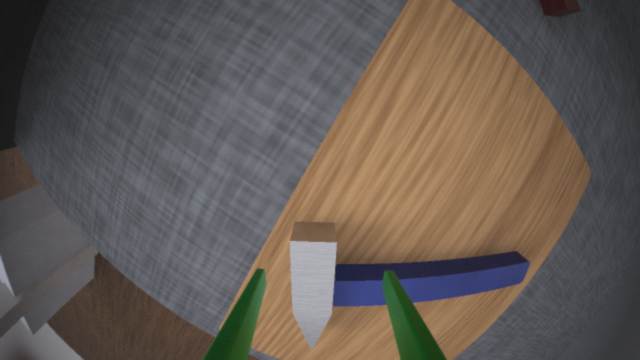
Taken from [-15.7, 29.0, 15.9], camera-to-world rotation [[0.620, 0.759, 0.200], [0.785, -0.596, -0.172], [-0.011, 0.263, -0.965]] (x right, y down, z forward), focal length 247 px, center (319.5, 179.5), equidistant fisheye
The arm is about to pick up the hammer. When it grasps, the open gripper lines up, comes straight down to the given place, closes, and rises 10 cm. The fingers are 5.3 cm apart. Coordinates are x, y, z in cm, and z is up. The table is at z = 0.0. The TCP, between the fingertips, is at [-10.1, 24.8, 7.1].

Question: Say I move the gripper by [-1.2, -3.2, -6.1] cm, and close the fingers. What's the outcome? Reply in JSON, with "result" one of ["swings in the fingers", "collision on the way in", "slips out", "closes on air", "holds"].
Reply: {"result": "collision on the way in"}

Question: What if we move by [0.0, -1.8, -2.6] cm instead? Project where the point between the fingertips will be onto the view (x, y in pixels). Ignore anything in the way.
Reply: [299, 266]

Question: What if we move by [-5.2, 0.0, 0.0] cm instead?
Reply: [242, 191]

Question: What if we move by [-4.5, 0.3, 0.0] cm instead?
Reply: [258, 201]

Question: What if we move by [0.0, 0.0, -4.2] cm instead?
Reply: [324, 235]
